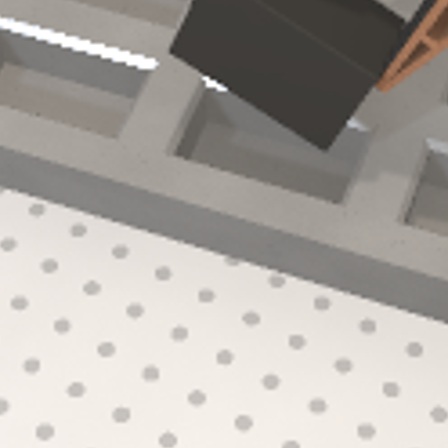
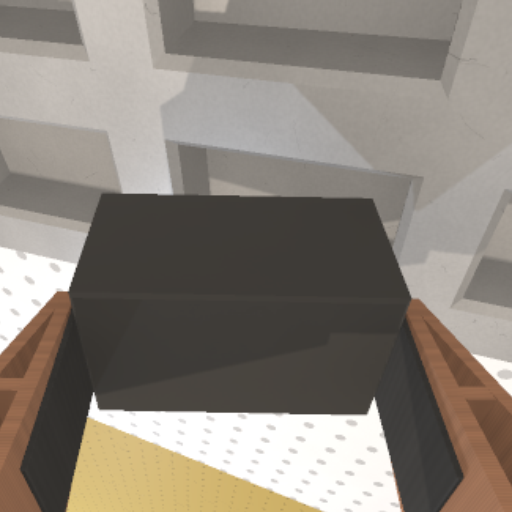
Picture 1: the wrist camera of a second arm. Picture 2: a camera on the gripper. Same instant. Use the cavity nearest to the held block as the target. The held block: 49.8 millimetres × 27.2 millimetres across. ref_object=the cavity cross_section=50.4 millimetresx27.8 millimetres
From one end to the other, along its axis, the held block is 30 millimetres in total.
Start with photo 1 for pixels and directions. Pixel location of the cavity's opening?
(272, 138)

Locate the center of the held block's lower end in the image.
(264, 74)

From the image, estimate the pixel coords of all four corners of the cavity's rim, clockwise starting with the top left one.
(207, 81), (370, 127), (341, 199), (172, 150)

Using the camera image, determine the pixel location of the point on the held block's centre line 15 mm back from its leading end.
(286, 36)

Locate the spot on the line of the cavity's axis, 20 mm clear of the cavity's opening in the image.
(275, 89)

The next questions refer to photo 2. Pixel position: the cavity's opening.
(282, 221)

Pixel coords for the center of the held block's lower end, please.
(234, 257)

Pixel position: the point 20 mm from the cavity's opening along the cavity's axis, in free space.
(255, 280)

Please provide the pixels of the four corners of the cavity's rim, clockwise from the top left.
(174, 149), (410, 184), (381, 288), (188, 248)

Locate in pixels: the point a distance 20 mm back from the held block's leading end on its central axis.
(235, 321)

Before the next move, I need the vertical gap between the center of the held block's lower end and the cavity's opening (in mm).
19

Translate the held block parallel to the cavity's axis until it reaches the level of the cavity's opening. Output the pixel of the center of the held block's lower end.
(262, 200)

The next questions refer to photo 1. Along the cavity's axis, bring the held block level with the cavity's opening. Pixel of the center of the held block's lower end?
(261, 122)

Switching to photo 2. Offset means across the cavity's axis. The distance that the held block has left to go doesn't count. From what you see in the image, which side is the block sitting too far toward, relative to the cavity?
The left

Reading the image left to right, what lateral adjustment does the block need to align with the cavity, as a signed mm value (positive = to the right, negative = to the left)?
+6 mm

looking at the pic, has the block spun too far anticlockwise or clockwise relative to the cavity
clockwise

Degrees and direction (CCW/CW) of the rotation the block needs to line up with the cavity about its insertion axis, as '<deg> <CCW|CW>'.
3.2 CCW

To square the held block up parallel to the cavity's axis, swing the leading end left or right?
right

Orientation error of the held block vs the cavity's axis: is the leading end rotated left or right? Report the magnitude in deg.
16.2° left

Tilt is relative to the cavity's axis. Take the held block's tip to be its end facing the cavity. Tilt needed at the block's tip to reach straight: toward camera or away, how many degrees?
Toward, 14.6°

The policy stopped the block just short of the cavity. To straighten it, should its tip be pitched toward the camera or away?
Its tip should be pitched toward the camera.

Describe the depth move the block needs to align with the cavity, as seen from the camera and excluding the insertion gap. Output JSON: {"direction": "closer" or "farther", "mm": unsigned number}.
{"direction": "farther", "mm": 3}

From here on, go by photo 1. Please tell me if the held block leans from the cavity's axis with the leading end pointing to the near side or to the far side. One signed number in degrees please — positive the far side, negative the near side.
-1.5

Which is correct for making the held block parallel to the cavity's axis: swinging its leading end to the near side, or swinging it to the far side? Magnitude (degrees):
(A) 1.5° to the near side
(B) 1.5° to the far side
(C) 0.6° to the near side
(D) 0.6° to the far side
B
